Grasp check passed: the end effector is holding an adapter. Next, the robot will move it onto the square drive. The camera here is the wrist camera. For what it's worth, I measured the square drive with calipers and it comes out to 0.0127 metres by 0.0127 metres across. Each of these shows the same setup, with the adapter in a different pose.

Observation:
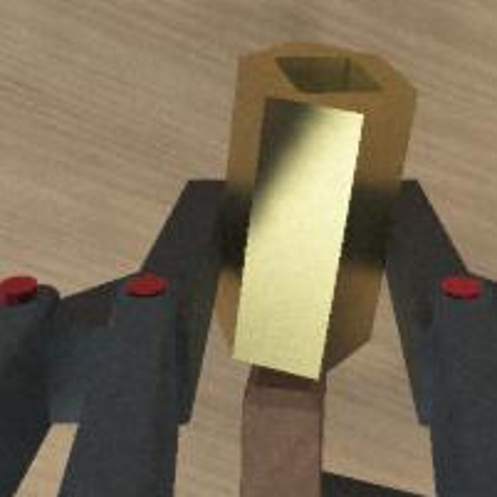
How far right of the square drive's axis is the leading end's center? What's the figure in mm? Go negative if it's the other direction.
0.2
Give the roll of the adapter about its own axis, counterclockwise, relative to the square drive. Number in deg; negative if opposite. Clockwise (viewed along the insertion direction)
26
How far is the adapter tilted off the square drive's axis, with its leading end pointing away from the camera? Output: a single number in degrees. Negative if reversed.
7
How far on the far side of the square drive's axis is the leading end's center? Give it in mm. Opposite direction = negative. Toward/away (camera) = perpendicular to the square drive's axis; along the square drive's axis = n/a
2.3
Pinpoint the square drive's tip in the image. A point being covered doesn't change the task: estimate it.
[286, 372]
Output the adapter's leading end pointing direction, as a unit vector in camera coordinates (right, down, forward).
[-0.12, 0.93, 0.35]

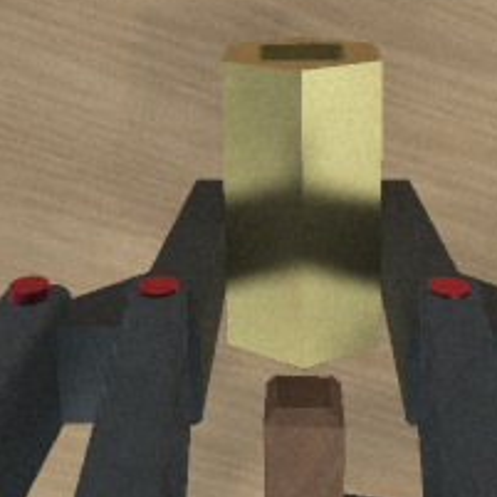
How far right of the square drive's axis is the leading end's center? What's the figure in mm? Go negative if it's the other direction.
0.0
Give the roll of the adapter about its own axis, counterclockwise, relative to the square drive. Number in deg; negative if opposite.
0
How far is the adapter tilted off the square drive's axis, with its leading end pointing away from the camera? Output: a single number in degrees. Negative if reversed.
0
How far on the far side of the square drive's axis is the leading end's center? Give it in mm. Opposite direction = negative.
0.0
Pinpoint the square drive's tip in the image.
[303, 391]
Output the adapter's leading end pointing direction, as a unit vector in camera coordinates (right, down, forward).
[0.01, 0.98, 0.18]

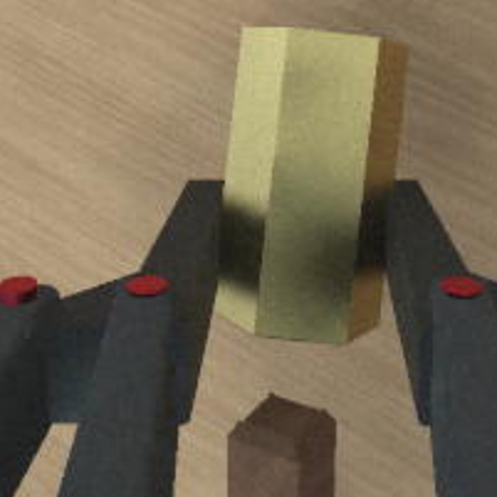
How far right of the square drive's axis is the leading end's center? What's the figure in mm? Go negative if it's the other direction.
1.6
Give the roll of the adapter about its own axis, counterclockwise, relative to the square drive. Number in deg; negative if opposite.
1
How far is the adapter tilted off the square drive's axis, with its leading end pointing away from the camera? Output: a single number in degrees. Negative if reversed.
-11
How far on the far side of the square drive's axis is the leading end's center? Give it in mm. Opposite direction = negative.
5.3
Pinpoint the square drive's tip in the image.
[282, 415]
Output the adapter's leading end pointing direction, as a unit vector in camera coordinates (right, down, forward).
[-0.11, 0.99, -0.05]

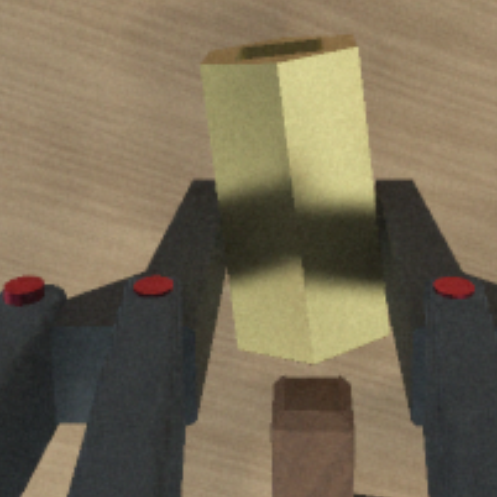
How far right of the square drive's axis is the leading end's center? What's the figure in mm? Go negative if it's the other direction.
0.2
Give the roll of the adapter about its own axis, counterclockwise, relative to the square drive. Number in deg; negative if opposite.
0
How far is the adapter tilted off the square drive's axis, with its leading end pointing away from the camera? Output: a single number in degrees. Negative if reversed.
-4
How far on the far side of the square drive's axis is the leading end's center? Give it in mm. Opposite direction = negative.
3.2
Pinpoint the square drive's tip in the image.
[312, 393]
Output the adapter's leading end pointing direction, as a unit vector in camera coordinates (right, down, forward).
[0.12, 0.98, 0.13]
